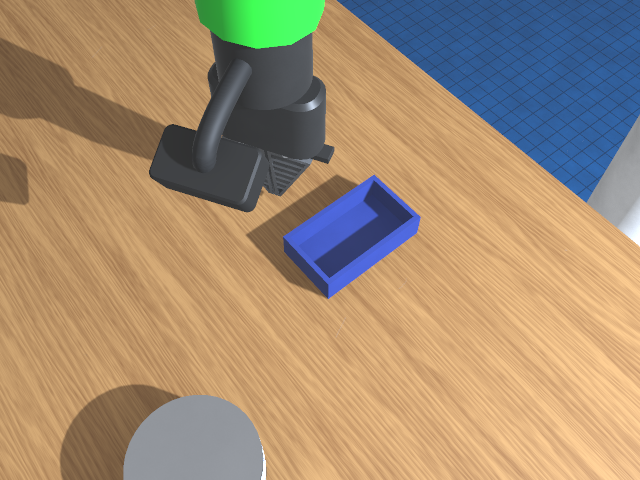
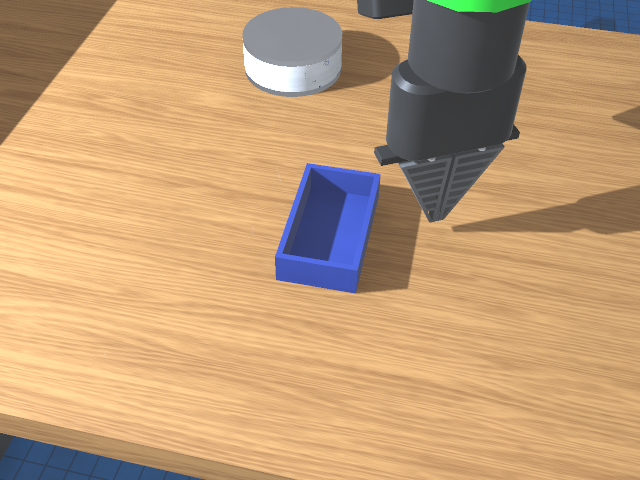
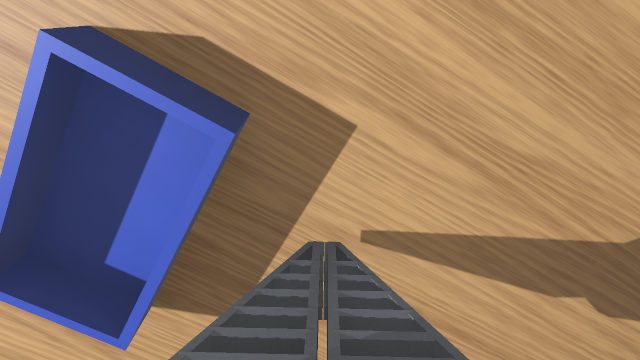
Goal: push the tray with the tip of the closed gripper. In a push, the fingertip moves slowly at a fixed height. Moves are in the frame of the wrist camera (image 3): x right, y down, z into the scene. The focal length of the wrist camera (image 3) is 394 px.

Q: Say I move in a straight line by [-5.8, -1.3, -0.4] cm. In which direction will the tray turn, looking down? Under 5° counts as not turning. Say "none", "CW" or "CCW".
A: none

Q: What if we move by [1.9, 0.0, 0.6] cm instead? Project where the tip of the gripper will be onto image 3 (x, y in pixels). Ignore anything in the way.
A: [377, 244]

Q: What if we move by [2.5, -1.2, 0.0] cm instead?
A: [395, 213]

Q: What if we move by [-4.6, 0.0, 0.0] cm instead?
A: [189, 247]
